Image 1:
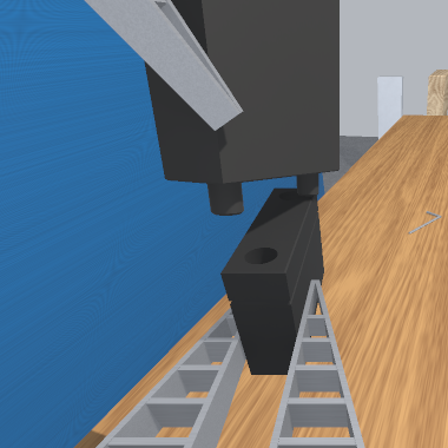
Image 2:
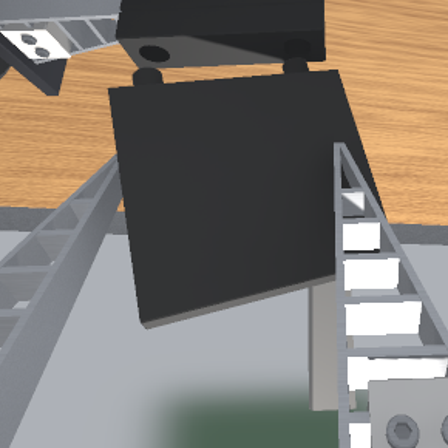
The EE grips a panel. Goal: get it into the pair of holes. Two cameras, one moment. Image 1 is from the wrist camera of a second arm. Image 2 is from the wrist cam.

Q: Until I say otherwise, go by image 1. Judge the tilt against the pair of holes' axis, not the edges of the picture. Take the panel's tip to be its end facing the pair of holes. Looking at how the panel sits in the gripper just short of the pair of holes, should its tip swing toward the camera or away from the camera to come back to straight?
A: Its tip should swing 13° away from the camera.

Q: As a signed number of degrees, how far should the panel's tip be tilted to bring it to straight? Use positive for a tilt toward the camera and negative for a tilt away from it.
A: -13°

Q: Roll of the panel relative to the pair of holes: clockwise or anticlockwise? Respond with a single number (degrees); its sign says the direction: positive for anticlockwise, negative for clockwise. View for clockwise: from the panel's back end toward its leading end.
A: -18

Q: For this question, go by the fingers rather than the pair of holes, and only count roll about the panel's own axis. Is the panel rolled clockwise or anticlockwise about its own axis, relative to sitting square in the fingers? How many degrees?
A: clockwise, 19 degrees

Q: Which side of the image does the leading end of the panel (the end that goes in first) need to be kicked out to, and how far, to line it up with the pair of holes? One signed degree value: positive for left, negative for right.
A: -6°
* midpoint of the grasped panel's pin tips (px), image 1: (275, 202)
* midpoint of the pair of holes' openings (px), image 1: (278, 221)
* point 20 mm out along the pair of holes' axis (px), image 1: (267, 158)
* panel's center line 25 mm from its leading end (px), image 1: (269, 114)
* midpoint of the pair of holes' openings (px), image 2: (225, 50)
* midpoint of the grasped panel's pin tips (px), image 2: (224, 68)
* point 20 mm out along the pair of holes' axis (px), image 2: (222, 108)
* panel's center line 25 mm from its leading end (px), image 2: (241, 141)
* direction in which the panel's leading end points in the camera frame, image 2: [-0.27, -0.91, 0.32]
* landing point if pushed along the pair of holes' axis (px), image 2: (225, 50)
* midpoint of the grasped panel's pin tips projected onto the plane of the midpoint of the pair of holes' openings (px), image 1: (278, 221)
